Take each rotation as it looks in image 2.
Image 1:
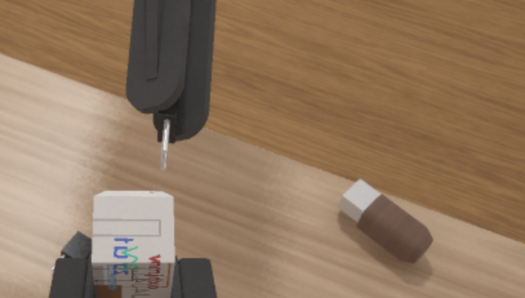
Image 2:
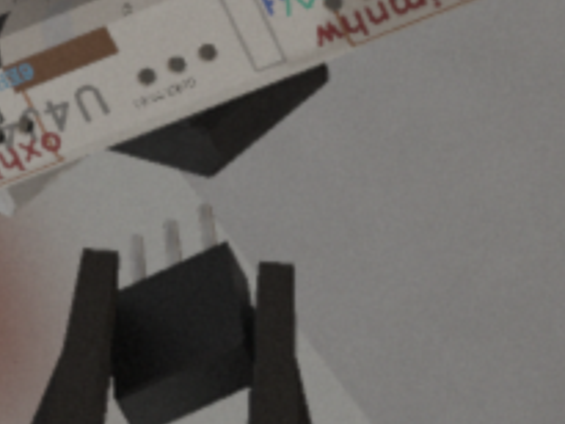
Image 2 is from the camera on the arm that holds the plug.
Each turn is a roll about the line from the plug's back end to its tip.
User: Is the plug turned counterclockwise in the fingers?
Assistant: Yes
